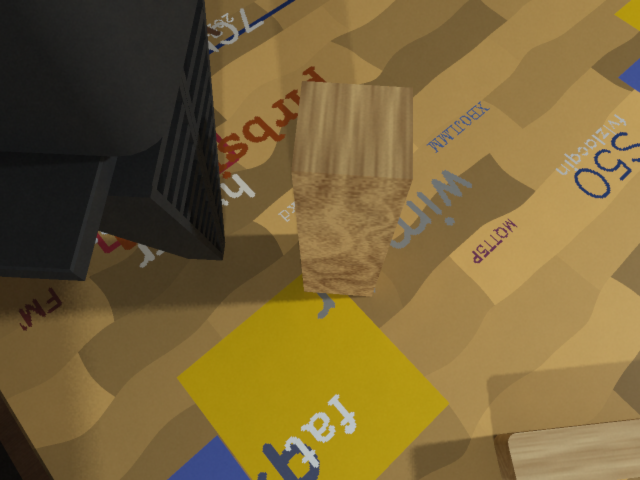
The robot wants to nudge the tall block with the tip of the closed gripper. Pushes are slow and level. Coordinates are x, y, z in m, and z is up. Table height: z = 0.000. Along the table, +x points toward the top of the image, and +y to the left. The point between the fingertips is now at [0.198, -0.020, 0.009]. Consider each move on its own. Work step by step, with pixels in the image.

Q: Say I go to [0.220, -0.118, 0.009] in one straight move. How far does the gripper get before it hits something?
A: Path of the gripper's tip: [206, 250] to [407, 208]
Height above the table: 0.009 m to 0.009 m
After 0.031 m, a finger hits the tall block at [292, 170].
Answer: About 0.031 m

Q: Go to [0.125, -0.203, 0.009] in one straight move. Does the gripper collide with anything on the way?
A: Path of the gripper's tip: [206, 250] to [625, 409]
Height above the table: 0.009 m to 0.009 m
After 0.031 m, a finger hits the tall block at [291, 170].
Answer: Yes.

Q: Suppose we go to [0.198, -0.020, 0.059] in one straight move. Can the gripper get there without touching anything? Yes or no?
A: Path of the gripper's tip: [206, 250] to [178, 202]
Height above the table: 0.009 m to 0.059 m
Nothing is in the way.
Answer: Yes

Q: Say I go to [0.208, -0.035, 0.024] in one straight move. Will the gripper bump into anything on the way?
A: Path of the gripper's tip: [206, 250] to [236, 218]
Height above the table: 0.009 m to 0.024 m
Nothing is in the way.
Answer: No
